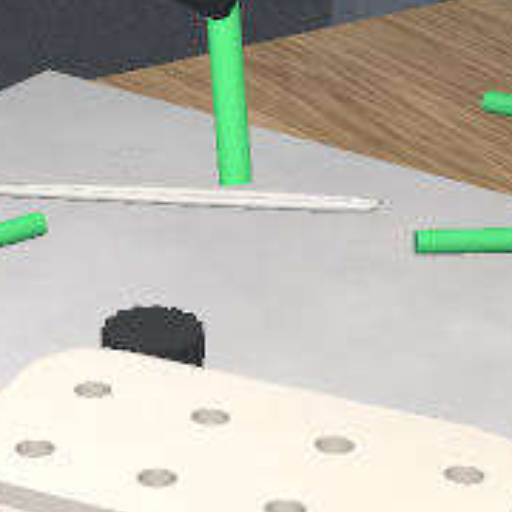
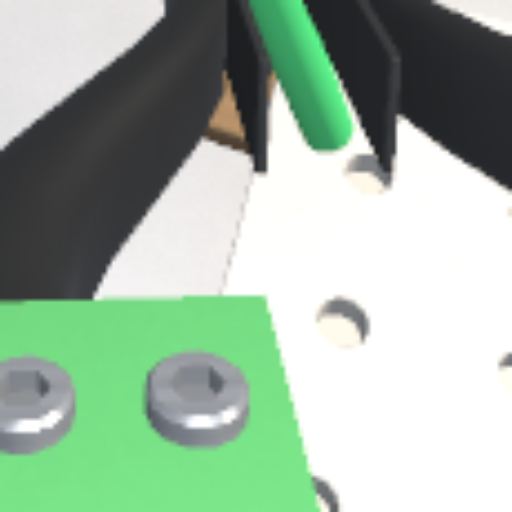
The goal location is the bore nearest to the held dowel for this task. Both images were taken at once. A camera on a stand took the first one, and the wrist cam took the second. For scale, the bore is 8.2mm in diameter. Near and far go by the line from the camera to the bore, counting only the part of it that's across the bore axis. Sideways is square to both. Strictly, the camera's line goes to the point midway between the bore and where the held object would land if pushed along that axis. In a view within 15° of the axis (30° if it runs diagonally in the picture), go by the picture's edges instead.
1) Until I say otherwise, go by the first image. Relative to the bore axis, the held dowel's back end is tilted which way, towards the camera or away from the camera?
Away
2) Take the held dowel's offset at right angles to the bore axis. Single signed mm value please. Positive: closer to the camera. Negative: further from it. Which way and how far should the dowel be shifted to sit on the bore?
9
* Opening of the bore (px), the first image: (210, 415)
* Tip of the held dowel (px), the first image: (235, 183)
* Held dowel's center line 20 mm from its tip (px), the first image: (228, 89)
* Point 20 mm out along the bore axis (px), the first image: (212, 335)
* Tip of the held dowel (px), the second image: (327, 128)
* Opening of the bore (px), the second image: (342, 321)
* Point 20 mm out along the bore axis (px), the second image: (361, 263)
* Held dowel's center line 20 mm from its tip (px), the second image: (300, 61)
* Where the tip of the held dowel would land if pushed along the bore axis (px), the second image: (284, 301)
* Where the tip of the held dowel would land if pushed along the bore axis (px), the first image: (229, 396)
